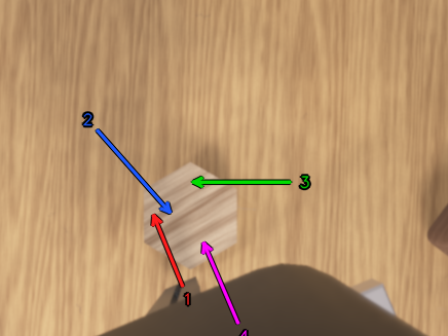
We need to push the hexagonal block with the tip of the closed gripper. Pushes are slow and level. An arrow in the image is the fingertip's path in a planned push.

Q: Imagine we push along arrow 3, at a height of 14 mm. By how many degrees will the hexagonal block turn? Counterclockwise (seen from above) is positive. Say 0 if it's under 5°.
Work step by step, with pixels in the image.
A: The push goes from (289, 182) to (193, 182).
In the image, it goes mostly left.
The center of mass is at (191, 214).
The push's line passes above the center of mass.
Pushing left, above the center of mass, turns it counterclockwise.
Answer: 37
